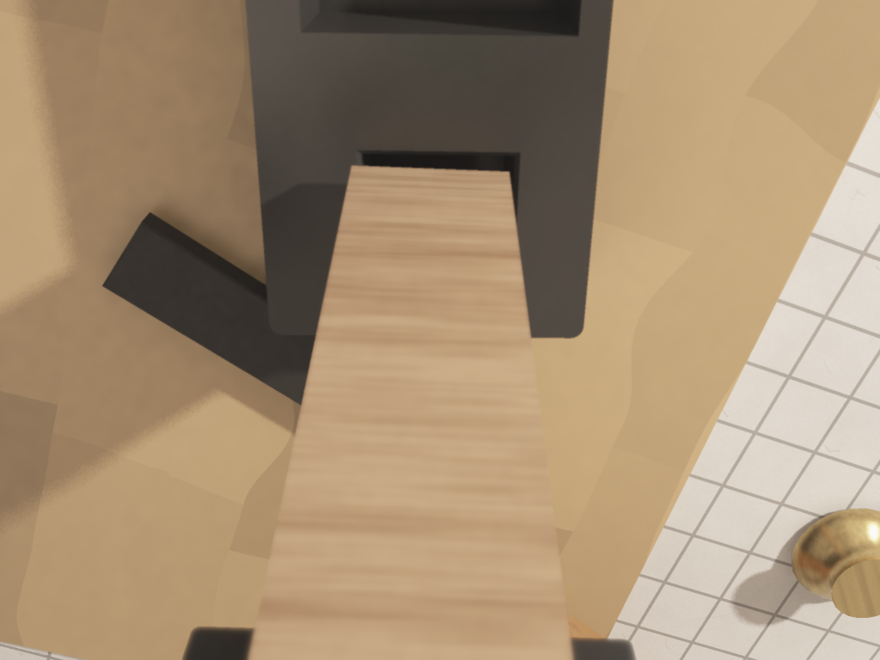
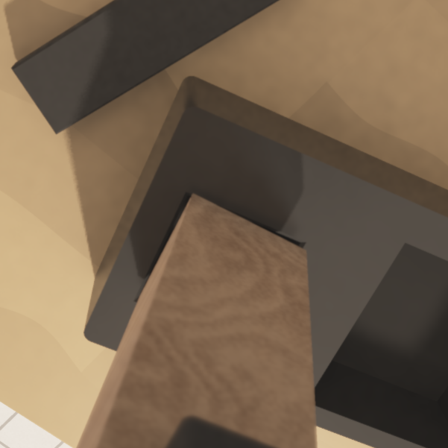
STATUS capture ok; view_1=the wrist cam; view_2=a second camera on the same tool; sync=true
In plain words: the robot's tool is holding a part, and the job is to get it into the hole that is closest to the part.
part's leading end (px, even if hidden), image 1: [428, 235]
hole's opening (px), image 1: [437, 229]
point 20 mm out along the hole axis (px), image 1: [437, 263]
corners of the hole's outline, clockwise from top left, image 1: [361, 154], [515, 157], [508, 298], [364, 296]
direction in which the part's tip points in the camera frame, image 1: [0.01, -0.56, 0.83]
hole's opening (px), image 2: [218, 272]
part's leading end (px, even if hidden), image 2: [221, 271]
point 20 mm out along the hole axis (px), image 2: [222, 308]
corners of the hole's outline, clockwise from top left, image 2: [187, 196], [301, 243], [246, 341], [138, 299]
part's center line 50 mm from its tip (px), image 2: [202, 365]
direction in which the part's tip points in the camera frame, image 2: [0.13, -0.38, 0.92]
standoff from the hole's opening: 0.0036 m
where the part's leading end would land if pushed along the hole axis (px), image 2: [220, 265]
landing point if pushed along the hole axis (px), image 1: [428, 230]
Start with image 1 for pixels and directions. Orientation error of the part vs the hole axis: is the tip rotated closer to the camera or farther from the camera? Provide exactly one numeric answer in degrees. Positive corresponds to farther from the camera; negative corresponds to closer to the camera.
-8.2
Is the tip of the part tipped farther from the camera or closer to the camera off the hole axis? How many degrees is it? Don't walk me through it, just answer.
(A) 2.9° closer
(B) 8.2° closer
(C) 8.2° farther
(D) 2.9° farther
B
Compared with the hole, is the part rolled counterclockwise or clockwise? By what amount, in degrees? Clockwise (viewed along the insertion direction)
clockwise, 1.5°
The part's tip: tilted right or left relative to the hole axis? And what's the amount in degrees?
right, 0.3°
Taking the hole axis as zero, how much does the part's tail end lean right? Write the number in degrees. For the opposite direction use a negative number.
-0.3
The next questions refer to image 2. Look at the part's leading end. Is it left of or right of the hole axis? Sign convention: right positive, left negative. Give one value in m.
0.0008
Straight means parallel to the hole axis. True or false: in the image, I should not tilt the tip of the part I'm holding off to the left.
False
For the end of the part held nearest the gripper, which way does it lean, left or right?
left
